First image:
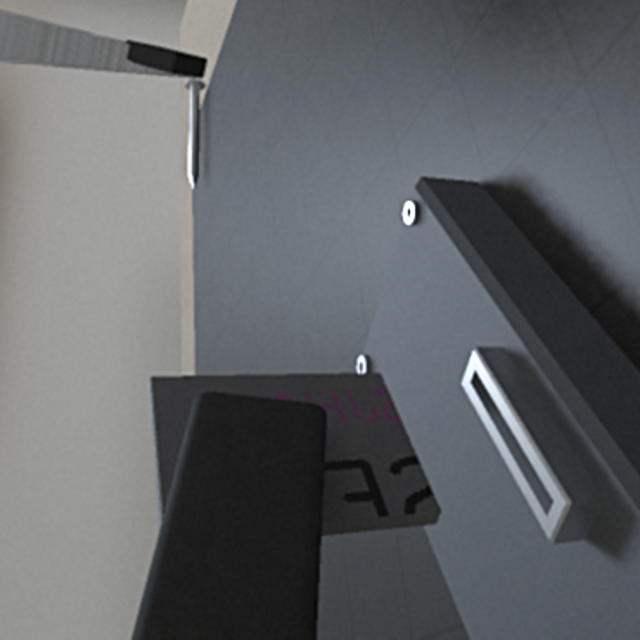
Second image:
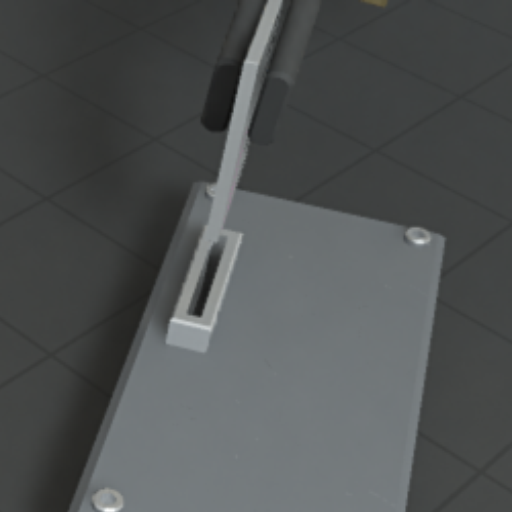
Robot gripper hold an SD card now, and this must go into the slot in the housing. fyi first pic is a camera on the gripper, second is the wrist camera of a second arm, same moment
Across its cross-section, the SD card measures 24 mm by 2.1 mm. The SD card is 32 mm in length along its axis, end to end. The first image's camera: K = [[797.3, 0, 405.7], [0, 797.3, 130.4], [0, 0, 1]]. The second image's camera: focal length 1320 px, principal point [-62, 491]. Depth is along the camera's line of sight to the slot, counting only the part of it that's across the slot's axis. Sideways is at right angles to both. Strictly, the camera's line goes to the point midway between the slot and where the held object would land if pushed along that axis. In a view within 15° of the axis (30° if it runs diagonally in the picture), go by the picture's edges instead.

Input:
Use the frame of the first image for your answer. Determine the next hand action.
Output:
It's lined up and straight, so slide it straight in.
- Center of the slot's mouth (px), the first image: [507, 436]
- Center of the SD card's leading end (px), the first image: [407, 441]
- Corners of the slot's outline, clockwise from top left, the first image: [474, 368], [553, 501], [547, 516], [469, 382]
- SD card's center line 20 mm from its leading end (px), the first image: [257, 449]
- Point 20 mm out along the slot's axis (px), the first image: [375, 444]
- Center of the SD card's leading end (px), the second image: [224, 201]
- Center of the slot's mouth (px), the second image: [208, 274]
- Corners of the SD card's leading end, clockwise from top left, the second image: [232, 162], [244, 164], [217, 243], [204, 240]
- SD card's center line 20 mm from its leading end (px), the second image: [249, 95]
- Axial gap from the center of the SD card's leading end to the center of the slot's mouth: 15.4 mm
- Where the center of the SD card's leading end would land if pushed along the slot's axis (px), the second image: [207, 274]
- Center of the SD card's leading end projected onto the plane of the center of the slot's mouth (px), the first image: [507, 435]
